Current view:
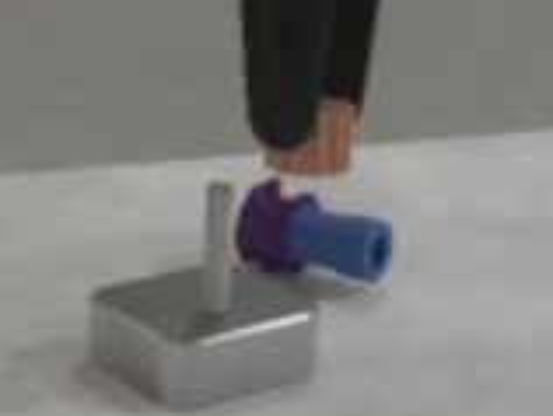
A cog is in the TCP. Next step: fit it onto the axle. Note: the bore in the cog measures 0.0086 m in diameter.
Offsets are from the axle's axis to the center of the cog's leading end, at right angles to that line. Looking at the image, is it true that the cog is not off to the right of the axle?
No

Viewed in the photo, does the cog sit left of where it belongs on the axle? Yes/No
No

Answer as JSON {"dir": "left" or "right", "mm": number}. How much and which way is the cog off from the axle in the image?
{"dir": "right", "mm": 25.7}

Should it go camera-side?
No.
